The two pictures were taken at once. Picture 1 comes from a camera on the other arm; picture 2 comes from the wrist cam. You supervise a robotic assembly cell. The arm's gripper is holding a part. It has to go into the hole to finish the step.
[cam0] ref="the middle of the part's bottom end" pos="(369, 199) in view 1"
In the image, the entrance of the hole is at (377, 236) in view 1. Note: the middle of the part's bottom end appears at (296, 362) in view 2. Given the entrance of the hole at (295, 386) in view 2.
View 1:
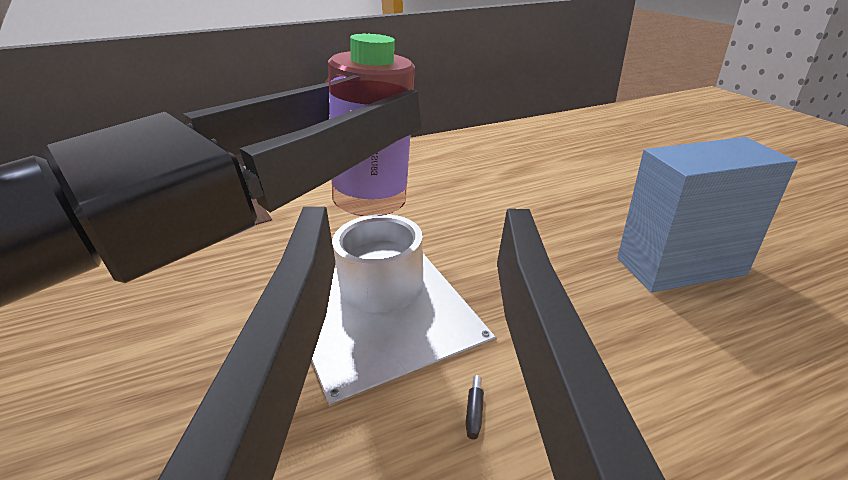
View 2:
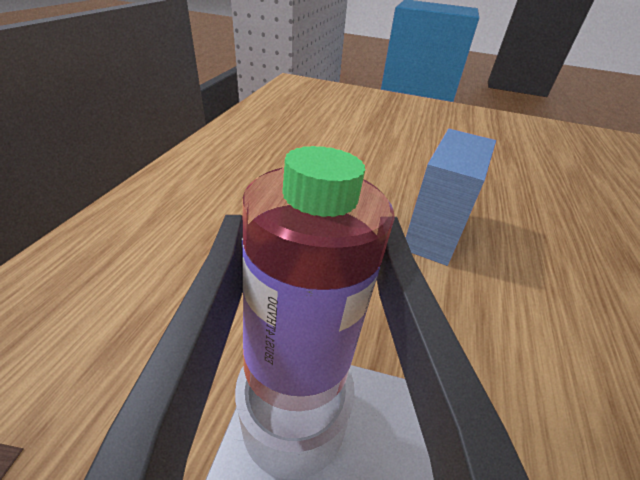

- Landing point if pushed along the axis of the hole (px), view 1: (373, 238)
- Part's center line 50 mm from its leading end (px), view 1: (370, 129)
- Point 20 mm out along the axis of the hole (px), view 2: (296, 367)
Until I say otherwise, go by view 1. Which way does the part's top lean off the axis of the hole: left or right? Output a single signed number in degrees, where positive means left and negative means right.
-6
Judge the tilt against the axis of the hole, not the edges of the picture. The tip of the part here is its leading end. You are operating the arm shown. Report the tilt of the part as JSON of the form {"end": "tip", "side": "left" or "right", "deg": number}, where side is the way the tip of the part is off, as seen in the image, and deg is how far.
{"end": "tip", "side": "left", "deg": 6}
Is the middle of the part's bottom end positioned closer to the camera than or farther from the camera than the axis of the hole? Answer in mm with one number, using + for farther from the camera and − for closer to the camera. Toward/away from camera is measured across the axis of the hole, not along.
-1.8
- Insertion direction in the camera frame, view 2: [-0.07, 0.75, 0.66]
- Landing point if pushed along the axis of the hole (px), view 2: (295, 393)
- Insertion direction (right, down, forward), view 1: [0.02, 0.83, 0.55]
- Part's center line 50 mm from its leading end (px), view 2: (307, 287)
